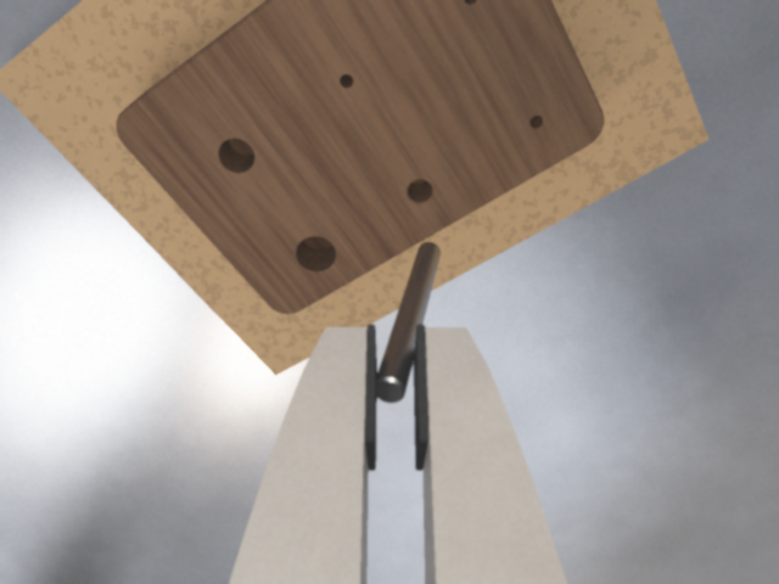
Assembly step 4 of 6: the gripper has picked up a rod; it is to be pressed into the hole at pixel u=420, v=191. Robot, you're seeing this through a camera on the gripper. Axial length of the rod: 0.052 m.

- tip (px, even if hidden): (429, 251)
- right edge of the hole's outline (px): (432, 189)
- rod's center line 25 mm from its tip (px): (413, 307)
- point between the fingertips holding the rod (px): (395, 346)
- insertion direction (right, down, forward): [-0.02, -0.53, 0.85]
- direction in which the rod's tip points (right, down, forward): [0.18, -0.50, 0.85]
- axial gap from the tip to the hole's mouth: 6 mm
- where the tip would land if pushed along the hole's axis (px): (427, 239)
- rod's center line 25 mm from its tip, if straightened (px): (439, 310)
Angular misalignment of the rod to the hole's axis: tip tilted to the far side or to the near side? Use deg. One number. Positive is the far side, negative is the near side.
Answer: 3.5
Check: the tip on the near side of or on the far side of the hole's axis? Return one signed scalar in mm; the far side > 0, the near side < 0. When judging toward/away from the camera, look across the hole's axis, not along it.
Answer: 13
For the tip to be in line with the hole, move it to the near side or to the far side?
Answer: near side
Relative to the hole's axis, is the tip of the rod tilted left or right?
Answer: right
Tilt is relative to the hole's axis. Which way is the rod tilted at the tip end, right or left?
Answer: Right
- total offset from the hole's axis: 13 mm
